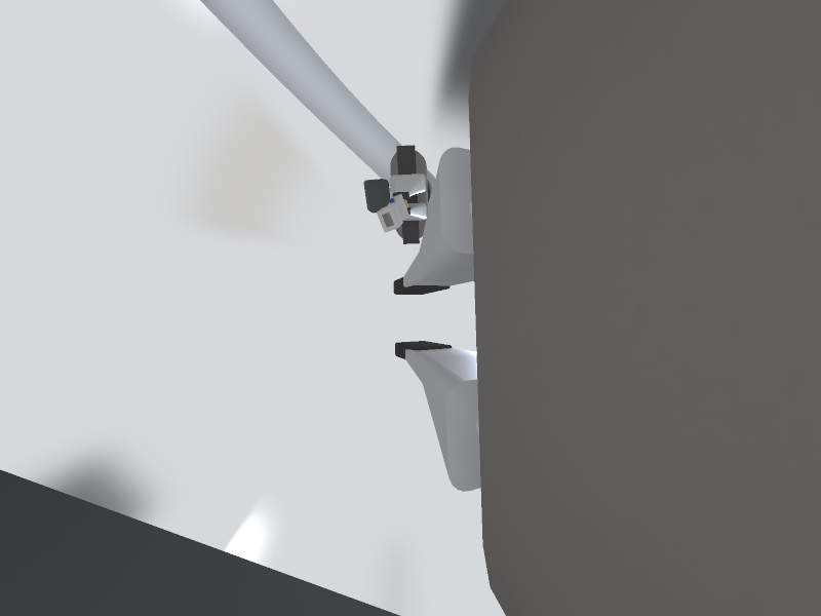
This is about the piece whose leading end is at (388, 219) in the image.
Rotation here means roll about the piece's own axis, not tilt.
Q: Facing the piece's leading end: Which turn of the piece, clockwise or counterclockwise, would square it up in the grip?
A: Clockwise
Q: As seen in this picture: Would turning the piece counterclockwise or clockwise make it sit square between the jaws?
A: Clockwise
